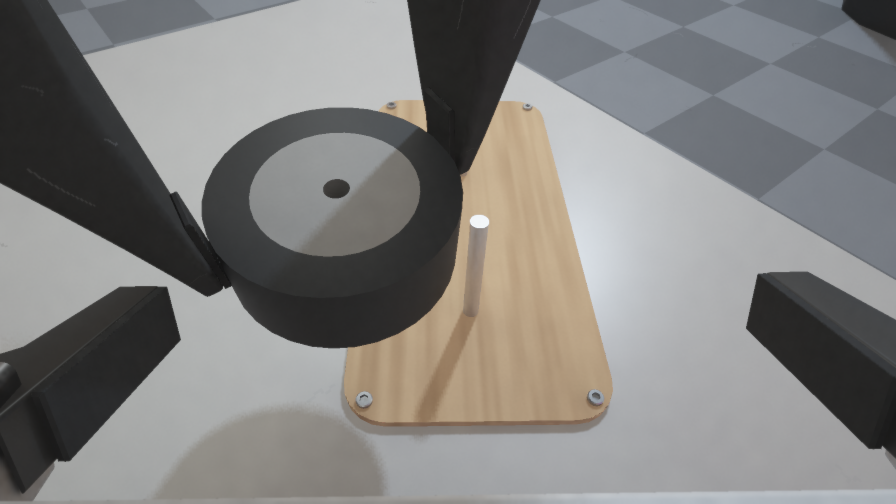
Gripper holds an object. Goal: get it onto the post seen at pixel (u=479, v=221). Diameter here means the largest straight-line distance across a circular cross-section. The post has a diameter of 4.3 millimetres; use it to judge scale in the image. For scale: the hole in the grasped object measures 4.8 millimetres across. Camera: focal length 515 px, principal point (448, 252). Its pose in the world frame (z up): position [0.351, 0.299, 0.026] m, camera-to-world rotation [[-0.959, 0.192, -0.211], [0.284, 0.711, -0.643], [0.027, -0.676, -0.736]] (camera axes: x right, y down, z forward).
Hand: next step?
Tilt the object's top 6° further from the camera, pivoting on its lower end. Move the object 29.0 mm to the right and 10.3 mm further from the camera. Then push it straight on.
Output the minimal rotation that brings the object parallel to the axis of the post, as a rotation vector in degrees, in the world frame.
[6, 0, 0]
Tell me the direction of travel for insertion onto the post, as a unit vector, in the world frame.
[0.00, 0.00, -1.00]
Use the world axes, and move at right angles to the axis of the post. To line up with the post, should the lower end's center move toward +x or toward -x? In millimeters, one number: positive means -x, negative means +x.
30.5
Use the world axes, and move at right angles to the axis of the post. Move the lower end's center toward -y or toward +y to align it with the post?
-y
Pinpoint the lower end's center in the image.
(346, 249)
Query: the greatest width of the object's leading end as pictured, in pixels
225
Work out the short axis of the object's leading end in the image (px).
177
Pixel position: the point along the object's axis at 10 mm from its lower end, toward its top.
(341, 218)
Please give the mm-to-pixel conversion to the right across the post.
4.4
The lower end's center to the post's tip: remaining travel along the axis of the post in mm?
2.8 mm
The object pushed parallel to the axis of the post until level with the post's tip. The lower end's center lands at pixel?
(347, 258)
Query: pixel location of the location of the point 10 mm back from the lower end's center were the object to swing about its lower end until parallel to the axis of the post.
(339, 214)
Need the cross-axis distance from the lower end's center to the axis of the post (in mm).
30.7
